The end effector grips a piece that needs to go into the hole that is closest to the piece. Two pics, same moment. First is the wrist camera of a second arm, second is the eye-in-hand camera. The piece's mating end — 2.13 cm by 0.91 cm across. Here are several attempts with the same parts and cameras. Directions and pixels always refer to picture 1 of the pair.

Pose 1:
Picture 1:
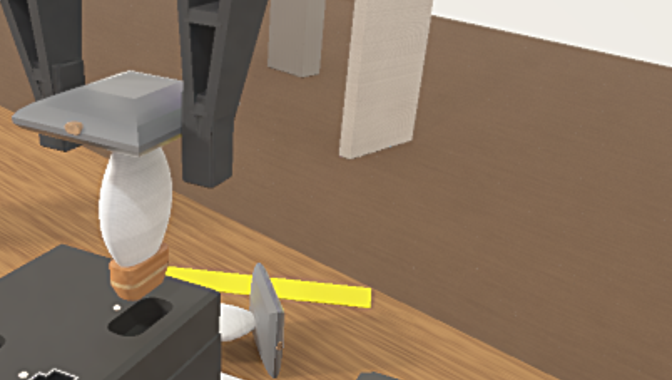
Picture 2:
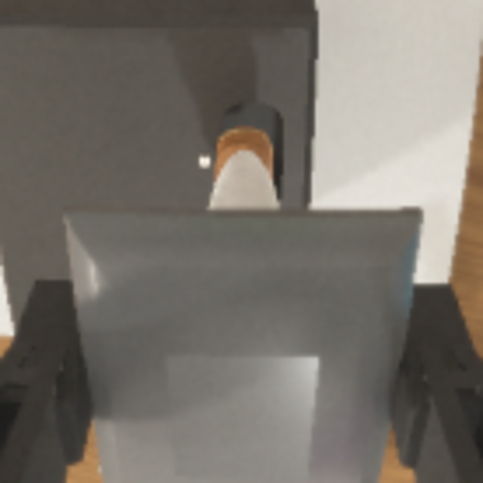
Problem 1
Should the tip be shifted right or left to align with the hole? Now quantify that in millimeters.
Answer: 0 mm
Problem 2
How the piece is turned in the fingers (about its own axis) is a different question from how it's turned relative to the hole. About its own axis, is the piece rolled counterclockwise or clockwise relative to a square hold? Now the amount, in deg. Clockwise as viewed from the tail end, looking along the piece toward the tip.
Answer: 0°
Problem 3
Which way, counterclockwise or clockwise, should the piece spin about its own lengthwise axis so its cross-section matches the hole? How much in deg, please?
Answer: 0°
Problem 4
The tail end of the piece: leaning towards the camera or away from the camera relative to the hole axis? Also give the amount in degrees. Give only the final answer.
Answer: 0°
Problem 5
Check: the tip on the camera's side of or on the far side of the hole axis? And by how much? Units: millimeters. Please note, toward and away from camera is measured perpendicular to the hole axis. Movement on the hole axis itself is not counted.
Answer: 3 mm to the far side
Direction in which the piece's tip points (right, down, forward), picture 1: [-0.06, 0.84, 0.54]

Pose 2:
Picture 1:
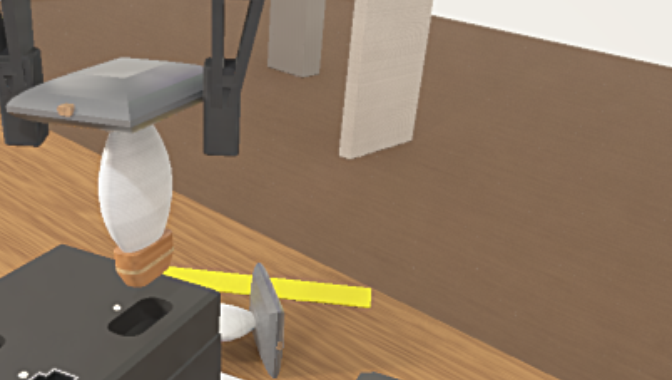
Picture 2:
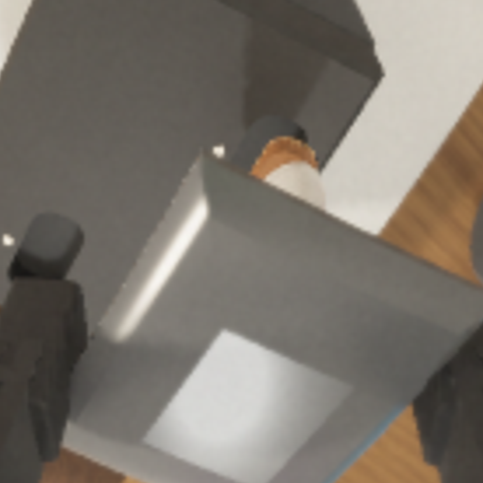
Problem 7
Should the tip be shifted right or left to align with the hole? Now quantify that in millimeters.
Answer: 2 mm left
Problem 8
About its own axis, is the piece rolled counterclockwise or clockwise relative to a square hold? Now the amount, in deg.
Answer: 28° clockwise
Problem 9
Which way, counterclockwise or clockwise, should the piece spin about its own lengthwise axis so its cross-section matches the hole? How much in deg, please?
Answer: 0°
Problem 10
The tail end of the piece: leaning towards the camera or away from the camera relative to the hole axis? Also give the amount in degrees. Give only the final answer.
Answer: 3° away
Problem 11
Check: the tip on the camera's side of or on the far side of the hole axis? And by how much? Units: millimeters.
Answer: 4 mm to the far side
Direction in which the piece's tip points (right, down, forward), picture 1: [0.01, 0.86, 0.52]
